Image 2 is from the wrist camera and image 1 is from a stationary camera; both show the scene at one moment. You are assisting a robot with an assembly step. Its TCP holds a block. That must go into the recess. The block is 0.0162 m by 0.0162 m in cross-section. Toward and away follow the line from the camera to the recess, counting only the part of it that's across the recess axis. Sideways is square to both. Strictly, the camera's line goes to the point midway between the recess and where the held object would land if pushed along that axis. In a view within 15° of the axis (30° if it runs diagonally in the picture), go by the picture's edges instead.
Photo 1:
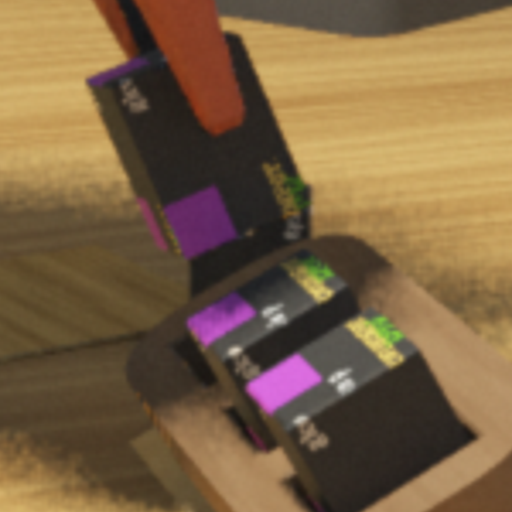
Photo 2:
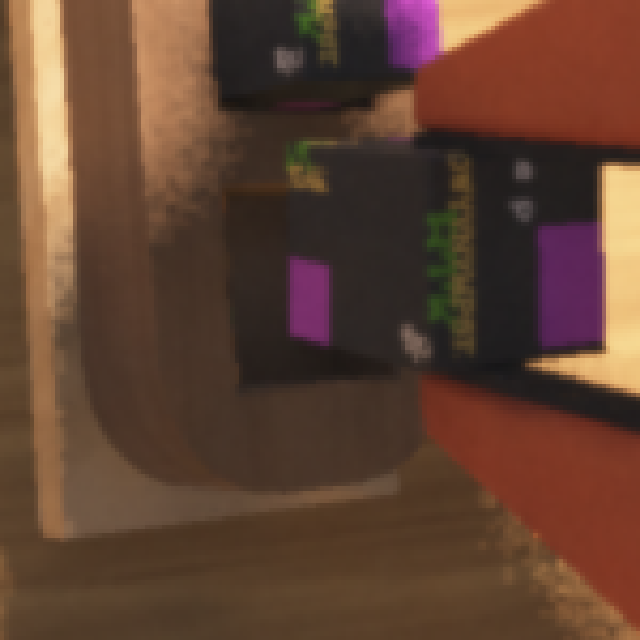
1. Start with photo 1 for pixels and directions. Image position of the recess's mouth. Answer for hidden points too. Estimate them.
[253, 325]

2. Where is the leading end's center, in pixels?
[235, 227]

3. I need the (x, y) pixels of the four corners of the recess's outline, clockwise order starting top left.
[170, 344], [296, 268], [338, 306], [207, 386]

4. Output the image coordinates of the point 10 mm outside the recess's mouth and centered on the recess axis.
[213, 259]

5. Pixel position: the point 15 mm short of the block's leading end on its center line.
[185, 112]

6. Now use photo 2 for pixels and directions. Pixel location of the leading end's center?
[368, 231]

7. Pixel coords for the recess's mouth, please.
[313, 284]

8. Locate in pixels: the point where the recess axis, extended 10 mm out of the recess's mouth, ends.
[380, 278]

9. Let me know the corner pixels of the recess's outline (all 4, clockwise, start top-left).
[225, 190], [380, 185], [397, 375], [240, 390]

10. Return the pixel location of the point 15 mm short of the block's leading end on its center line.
[467, 248]

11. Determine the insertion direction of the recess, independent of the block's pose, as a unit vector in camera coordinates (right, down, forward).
[-0.52, 0.16, 0.84]

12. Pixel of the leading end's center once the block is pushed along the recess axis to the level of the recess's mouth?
[277, 242]

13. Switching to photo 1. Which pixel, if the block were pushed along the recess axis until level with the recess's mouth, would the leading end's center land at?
[288, 319]

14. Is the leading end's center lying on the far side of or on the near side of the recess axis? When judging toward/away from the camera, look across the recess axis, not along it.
Near side

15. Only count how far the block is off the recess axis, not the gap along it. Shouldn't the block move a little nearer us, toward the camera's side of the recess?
No

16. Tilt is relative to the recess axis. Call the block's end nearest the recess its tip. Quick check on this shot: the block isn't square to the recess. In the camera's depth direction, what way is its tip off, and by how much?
Toward the camera, 9.9°

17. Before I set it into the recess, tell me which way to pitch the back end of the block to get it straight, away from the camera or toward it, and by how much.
Toward the camera by 9.9°

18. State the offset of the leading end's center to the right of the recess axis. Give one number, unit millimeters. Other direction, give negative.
4

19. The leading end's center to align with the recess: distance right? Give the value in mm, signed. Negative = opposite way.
-4

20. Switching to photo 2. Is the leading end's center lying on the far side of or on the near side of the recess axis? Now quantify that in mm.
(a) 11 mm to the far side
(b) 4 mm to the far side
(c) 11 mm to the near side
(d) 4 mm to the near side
d

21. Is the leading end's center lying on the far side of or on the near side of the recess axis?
Near side

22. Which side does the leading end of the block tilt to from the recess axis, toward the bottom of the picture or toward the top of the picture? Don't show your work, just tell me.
Up

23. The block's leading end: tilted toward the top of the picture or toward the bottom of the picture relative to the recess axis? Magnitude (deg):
8.8° up
